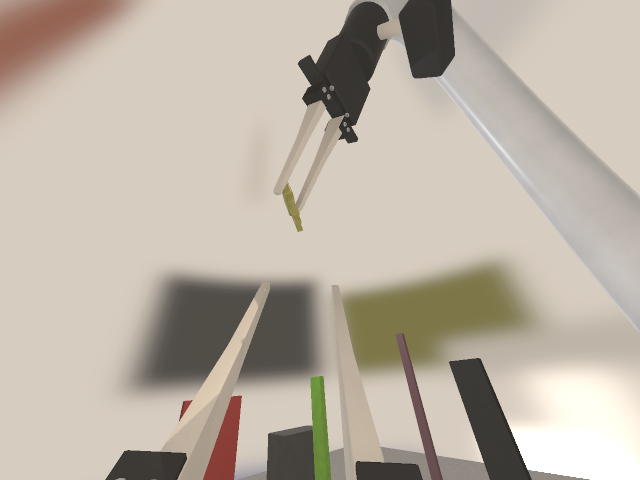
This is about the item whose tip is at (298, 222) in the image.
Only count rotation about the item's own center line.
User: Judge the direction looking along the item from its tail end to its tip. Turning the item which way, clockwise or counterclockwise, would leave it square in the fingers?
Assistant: clockwise

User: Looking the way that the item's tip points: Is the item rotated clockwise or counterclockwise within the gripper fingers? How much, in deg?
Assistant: counterclockwise, 30 degrees

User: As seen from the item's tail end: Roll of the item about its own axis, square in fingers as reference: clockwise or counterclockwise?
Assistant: counterclockwise
